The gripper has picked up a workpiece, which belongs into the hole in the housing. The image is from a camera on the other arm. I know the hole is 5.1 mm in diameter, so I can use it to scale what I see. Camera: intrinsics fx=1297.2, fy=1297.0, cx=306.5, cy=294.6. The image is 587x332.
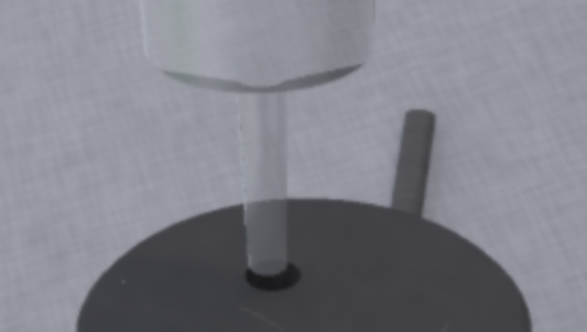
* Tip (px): [267, 264]
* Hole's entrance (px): [273, 275]
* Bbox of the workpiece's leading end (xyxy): [248, 253, 287, 275]
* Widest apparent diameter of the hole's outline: 56 px
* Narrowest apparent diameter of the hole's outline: 31 px
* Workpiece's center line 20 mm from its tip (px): [261, 58]
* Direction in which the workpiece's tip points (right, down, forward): [0.01, 0.81, 0.58]
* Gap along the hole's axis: 2 mm
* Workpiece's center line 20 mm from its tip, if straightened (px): [261, 56]
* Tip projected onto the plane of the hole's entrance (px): [268, 280]
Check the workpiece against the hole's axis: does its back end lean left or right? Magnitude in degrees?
0 degrees
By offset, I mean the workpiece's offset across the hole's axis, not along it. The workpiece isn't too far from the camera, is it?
No, it isn't.
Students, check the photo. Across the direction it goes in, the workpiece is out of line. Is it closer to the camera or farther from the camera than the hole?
Closer
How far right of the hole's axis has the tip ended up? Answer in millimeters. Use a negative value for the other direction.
0
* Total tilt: 1 degree
